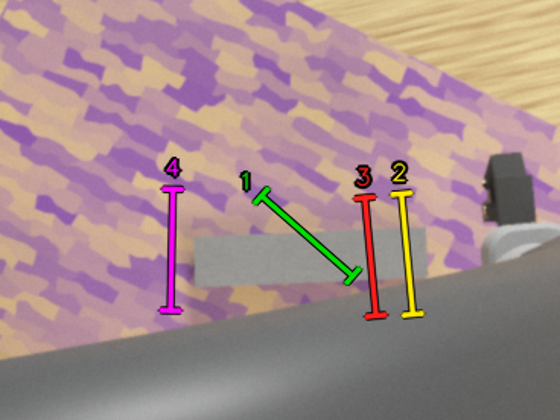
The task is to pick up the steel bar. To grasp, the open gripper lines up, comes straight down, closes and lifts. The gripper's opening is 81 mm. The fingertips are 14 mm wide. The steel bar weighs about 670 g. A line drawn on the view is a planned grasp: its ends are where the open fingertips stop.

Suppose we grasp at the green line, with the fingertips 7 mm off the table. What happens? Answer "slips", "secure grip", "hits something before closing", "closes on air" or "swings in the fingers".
hits something before closing
